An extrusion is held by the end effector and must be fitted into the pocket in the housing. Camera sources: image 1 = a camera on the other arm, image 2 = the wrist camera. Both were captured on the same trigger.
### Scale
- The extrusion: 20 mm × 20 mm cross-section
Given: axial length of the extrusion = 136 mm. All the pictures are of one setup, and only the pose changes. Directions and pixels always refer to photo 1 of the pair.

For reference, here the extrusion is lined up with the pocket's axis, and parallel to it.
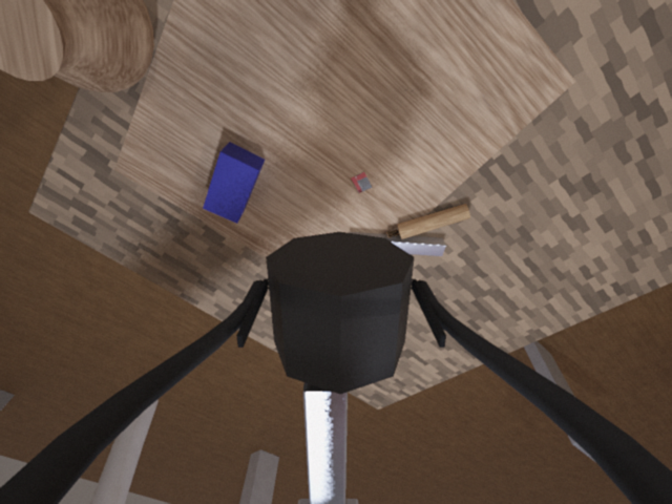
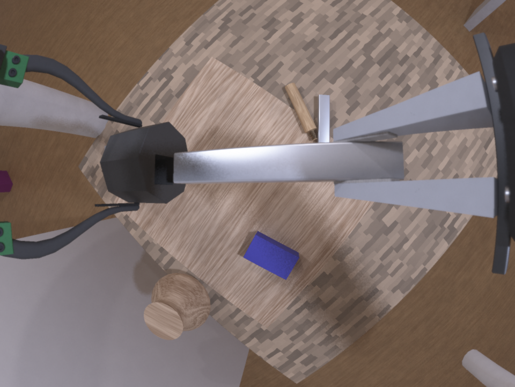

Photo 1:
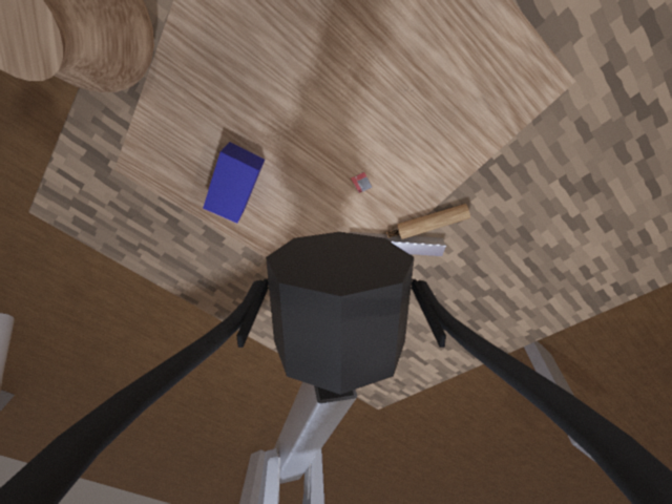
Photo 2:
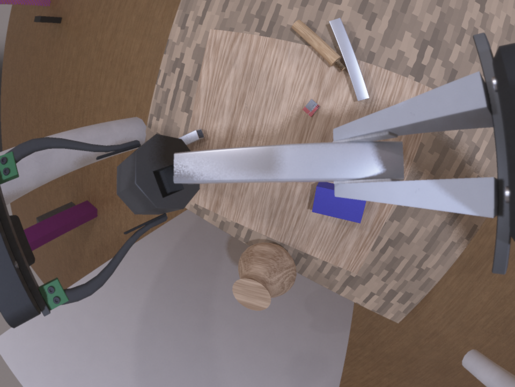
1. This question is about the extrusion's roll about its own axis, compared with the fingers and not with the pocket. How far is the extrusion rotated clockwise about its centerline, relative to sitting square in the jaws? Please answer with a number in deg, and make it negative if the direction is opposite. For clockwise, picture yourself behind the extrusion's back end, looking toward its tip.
0
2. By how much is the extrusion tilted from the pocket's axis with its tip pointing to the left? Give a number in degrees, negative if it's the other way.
-15
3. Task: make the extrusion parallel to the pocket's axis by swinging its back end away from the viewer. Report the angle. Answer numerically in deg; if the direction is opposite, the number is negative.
-18

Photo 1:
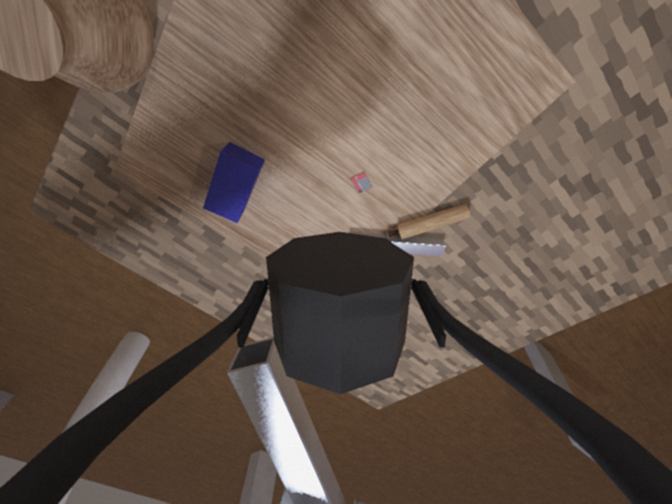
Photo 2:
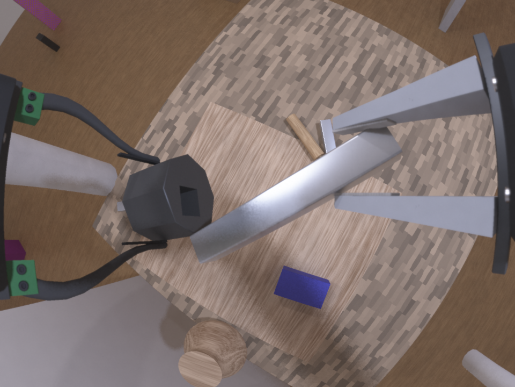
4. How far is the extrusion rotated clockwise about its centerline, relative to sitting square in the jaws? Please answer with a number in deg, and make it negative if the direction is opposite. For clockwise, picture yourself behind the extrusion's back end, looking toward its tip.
5
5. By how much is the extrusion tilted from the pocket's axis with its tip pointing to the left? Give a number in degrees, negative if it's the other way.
15
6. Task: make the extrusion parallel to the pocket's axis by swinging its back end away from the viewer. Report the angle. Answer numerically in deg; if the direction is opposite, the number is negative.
7

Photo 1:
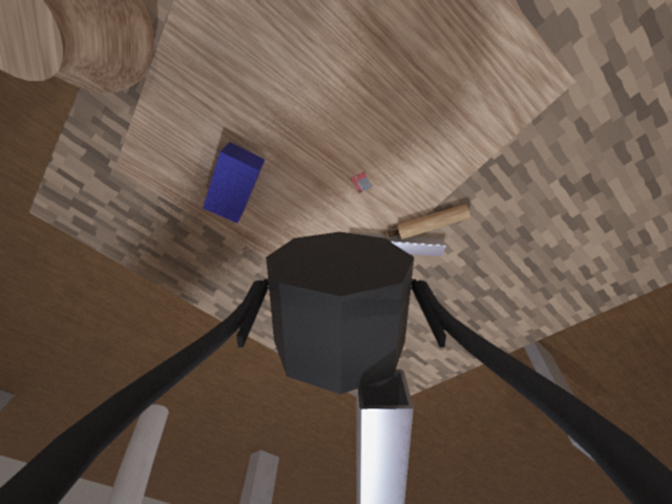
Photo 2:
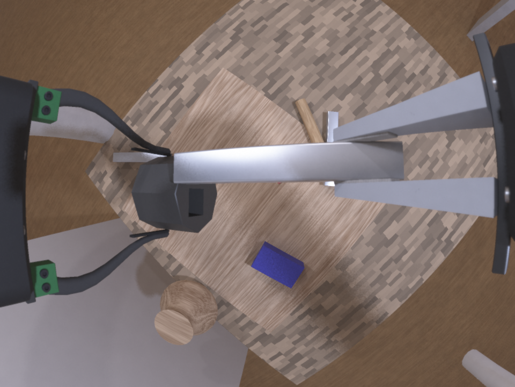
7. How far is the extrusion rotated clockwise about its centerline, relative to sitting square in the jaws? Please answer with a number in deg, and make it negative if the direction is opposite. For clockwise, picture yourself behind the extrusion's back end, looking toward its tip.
0
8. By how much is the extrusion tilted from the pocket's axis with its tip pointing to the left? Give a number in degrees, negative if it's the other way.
2
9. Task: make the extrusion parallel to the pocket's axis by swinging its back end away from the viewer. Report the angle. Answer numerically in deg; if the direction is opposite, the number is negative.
1

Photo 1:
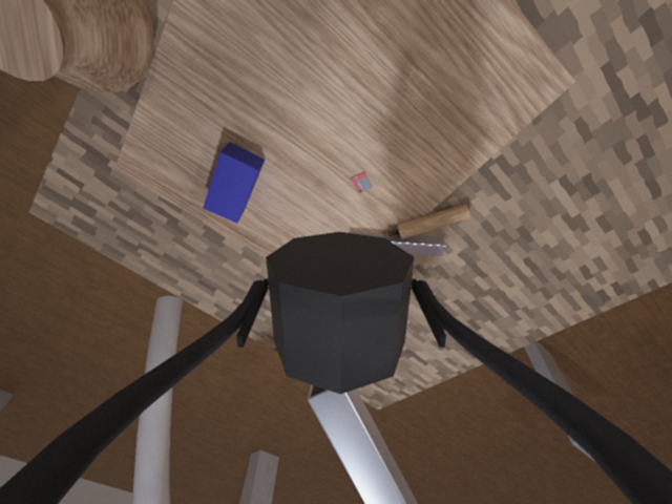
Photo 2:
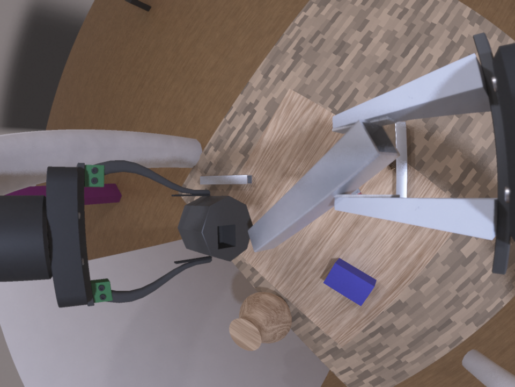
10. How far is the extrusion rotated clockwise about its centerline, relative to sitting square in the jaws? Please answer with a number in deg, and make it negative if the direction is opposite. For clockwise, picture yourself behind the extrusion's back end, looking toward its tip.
-5
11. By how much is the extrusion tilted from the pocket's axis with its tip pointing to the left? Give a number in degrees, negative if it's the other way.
27
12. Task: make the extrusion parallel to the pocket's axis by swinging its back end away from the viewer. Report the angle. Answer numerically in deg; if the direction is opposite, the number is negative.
19

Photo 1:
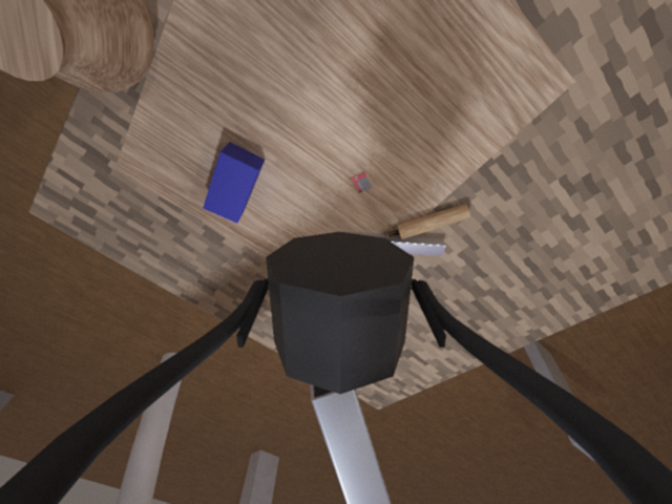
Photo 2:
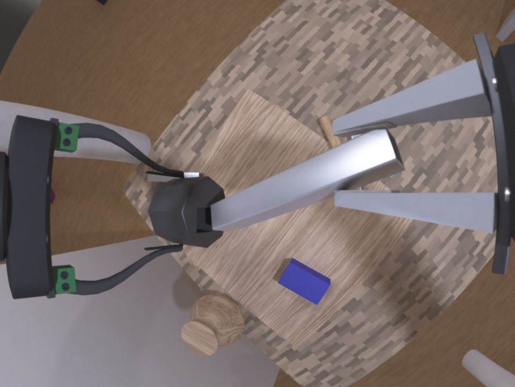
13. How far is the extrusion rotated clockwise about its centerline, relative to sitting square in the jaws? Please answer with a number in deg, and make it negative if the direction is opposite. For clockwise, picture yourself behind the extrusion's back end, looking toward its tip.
10
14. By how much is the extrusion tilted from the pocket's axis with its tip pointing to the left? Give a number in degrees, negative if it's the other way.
16
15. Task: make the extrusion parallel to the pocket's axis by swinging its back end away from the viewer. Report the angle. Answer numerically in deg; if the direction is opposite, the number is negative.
14
